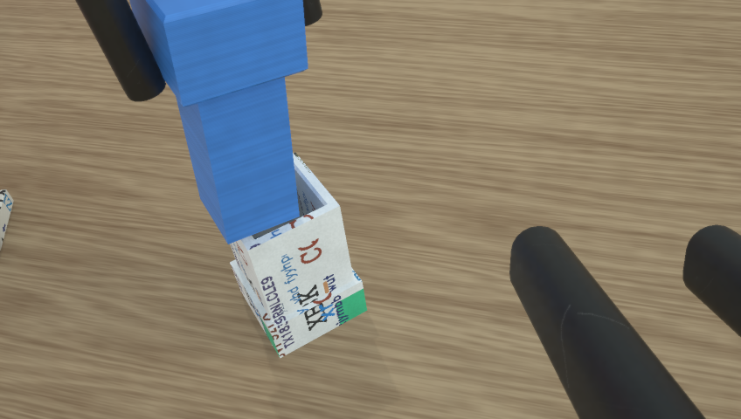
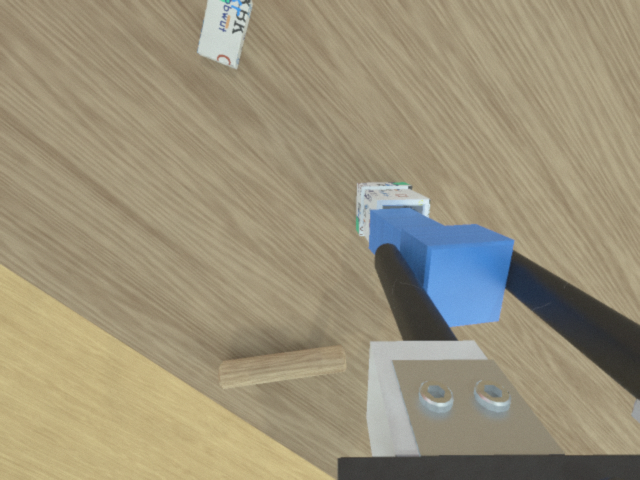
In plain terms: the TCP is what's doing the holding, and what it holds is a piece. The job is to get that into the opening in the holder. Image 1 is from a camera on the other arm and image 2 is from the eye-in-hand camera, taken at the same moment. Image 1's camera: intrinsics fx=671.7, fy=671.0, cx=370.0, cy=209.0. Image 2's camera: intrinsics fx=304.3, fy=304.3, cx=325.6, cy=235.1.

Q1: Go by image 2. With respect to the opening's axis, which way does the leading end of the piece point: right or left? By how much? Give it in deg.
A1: 6.1° left

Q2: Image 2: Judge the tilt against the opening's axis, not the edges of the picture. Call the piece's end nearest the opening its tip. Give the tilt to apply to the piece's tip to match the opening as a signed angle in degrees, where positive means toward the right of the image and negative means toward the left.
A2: +6.1°

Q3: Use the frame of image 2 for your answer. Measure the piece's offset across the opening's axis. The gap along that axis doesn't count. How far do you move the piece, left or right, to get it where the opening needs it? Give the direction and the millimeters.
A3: 7.8 mm right

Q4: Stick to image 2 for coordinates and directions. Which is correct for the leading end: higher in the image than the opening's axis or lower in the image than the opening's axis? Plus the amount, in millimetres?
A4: 0.7 mm lower

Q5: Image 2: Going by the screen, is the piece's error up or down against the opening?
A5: The error is down on the screen.

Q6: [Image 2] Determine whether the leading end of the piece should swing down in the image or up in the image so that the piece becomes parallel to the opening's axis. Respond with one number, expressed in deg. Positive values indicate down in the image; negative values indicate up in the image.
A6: 0.0
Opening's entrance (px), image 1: (273, 198)
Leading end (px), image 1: (249, 207)
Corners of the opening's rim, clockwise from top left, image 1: (224, 192), (290, 162), (324, 203), (253, 237)
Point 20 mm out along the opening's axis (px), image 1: (258, 146)
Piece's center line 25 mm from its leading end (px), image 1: (237, 138)
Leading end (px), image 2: (388, 228)
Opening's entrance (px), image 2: (402, 226)
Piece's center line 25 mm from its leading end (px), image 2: (408, 243)
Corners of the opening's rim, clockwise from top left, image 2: (383, 206), (423, 205), (420, 244), (380, 245)
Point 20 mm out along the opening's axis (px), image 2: (414, 237)
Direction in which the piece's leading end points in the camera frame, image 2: [-0.18, -0.30, 0.94]
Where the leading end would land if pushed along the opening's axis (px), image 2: (388, 227)
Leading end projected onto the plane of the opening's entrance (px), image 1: (250, 210)
